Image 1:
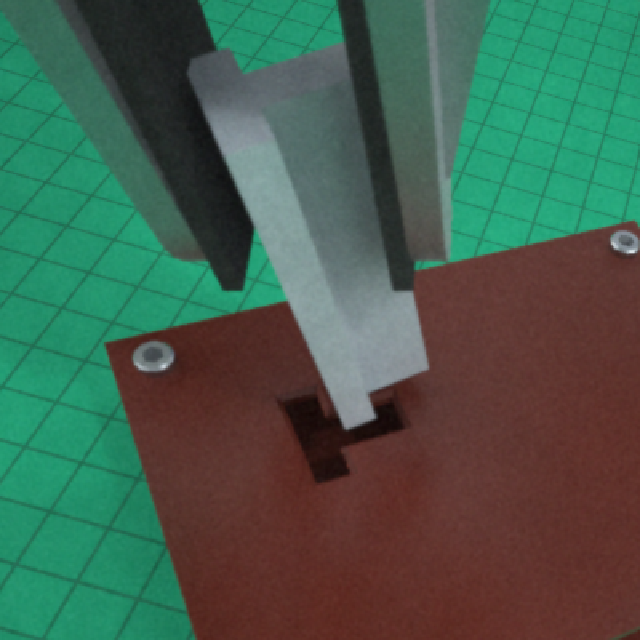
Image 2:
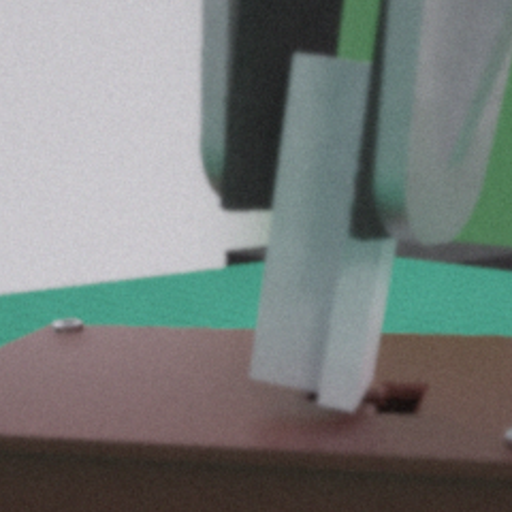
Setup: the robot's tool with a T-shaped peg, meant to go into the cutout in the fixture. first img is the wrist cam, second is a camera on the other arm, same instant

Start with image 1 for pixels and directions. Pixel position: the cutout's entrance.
(349, 423)
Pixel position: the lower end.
(375, 373)
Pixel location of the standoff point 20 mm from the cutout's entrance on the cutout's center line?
(335, 309)
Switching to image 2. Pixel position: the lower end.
(308, 383)
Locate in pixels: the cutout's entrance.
(360, 396)
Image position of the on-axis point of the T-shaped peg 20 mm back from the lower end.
(334, 218)
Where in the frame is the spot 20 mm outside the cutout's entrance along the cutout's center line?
(361, 233)
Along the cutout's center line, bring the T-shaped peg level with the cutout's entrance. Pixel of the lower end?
(308, 403)
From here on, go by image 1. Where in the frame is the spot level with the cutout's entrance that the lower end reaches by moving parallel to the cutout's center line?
(376, 385)
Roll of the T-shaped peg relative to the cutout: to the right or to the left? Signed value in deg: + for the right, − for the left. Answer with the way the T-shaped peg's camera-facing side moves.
-1
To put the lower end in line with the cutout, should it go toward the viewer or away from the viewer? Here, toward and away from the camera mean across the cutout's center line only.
toward
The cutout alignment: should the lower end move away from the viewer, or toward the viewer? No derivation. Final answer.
toward
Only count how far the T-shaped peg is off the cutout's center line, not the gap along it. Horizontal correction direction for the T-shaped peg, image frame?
left
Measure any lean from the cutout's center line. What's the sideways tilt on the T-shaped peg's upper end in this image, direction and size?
Left, 10°
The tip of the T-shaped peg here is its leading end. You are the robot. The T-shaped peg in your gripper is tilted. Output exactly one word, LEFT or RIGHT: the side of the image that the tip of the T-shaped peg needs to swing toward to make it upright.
LEFT
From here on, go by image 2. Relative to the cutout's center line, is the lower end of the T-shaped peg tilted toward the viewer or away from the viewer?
away
